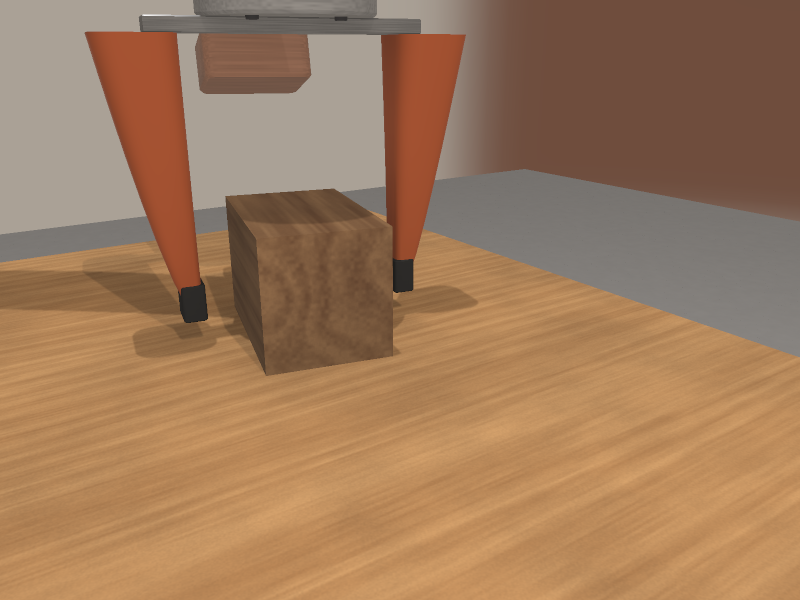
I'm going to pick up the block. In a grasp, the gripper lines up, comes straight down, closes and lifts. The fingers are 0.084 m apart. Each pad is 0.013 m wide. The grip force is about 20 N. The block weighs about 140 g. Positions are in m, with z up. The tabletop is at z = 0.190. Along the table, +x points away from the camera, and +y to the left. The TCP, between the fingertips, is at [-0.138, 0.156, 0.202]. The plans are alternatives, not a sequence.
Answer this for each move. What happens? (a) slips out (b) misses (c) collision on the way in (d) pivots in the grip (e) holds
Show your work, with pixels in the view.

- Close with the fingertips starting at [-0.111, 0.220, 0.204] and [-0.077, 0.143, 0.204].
Open fingertips: [176, 277] and [341, 258]
Their height above the table: 0.014 m
Way in: clear.
Between the pads: nothing. They close 0.007 m to the side of it.
Answer: b

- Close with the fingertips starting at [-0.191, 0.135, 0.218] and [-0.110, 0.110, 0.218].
Open fingertips: [339, 305] and [404, 247]
Their height above the table: 0.028 m
Way in: clear.
The fingers overlap it by 0.025 m from their tips.
They meet a corner or a slope.
That's too steep for friction to hold.
Answer: a

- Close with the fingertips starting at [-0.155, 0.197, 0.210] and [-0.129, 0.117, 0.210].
Open fingertips: [198, 294] and [390, 276]
Their height above the table: 0.020 m
Way in: clear.
The fingers overlap it by 0.034 m from their tips.
Width at the pads: 0.051 m
Once gripped, the pads press on it head-on.
Weight: about 140 g
Center of mass: [304, 271], 0.002 m horizontally from the middle of where it's gripped
The pads can hold that.
Answer: e

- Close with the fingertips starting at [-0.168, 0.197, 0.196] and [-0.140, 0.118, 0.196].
Open fingertips: [191, 339] and [387, 314]
Their height above the table: 0.006 m
Way in: clear.
The fingers overlap it by 0.048 m from their tips.
Width at the pads: 0.052 m
Once gripped, the pads press on it head-on.
Weight: about 140 g
Center of mass: [304, 271], 0.009 m horizontally from the middle of where it's gripped
The pads can hold that.
Answer: e

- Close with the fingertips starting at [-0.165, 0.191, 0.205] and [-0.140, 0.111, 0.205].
Open fingertips: [206, 316] and [403, 295]
Their height above the table: 0.015 m
Way in: clear.
The fingers overlap it by 0.039 m from their tips.
Width at the pads: 0.051 m
Once gripped, the pads press on it head-on.
Weight: about 140 g
Center of mass: [304, 271], 0.010 m horizontally from the middle of where it's gripped
The pads can hold that.
Answer: e
